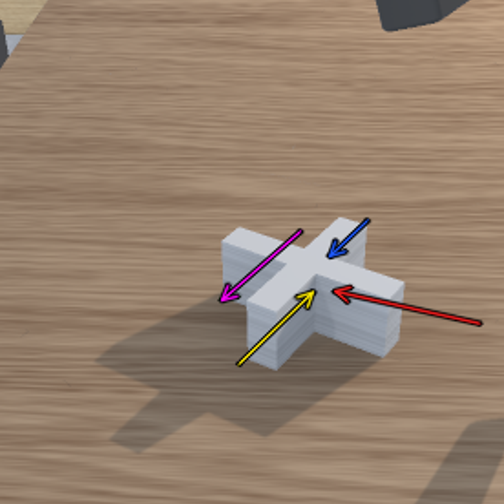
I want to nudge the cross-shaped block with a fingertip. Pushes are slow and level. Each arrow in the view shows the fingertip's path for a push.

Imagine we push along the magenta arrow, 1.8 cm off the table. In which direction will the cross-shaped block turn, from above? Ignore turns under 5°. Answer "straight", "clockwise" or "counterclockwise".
counterclockwise
